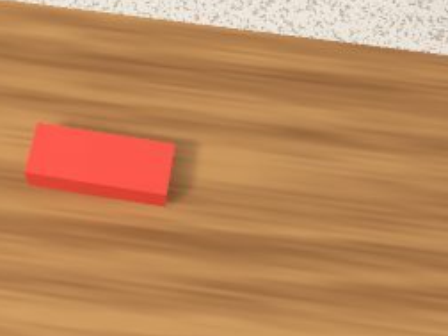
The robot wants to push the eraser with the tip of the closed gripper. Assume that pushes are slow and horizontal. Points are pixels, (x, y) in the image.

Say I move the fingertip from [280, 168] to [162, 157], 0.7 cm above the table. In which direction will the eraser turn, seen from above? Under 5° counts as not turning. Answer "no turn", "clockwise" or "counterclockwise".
no turn
